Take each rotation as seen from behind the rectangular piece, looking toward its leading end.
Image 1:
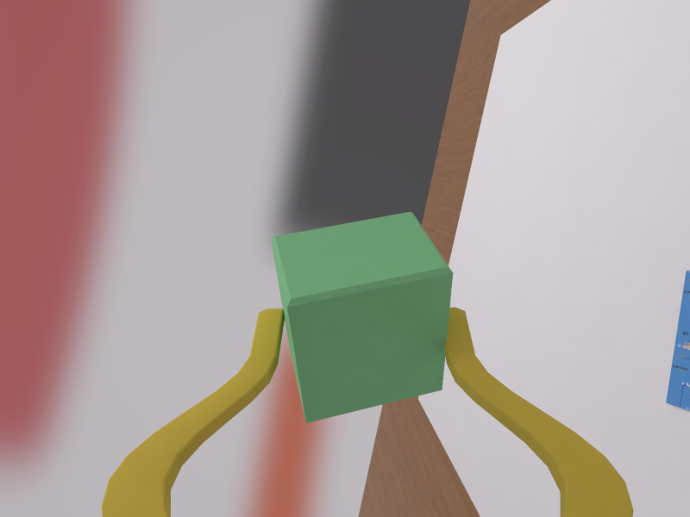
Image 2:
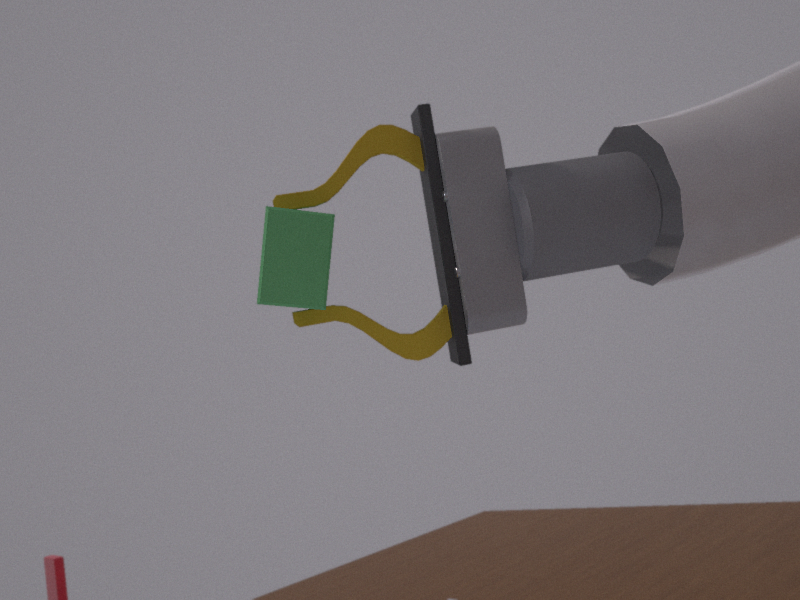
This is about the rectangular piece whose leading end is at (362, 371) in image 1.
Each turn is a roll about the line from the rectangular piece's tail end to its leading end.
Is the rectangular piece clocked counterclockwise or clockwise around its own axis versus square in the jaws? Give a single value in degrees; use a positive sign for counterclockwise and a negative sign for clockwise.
15
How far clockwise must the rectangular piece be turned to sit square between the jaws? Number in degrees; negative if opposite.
15
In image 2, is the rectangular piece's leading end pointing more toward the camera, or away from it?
Toward
